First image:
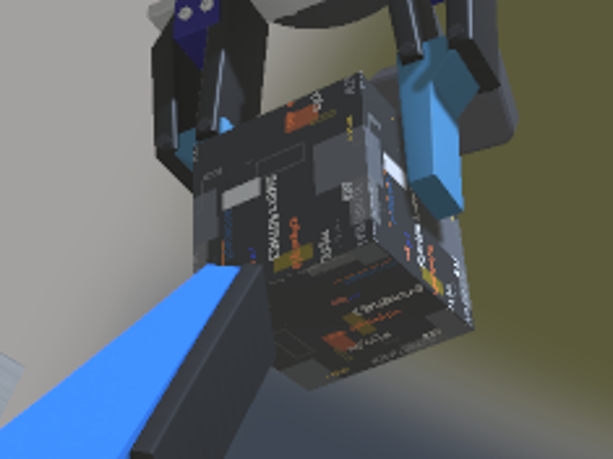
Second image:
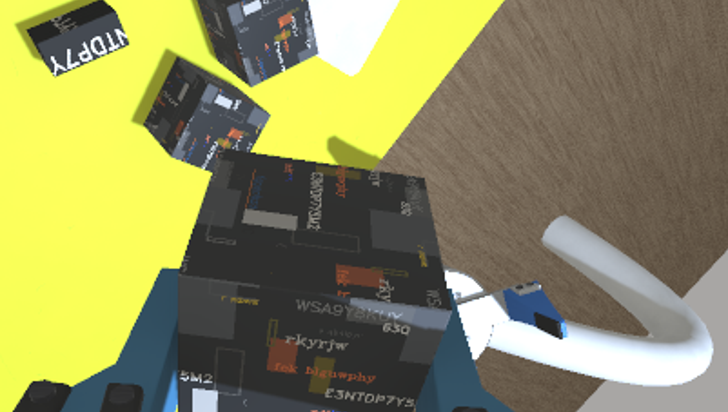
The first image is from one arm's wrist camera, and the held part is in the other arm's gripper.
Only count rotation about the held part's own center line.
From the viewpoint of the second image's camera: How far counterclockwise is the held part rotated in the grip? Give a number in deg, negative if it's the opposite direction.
-4.5

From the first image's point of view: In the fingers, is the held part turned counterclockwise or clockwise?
Counterclockwise
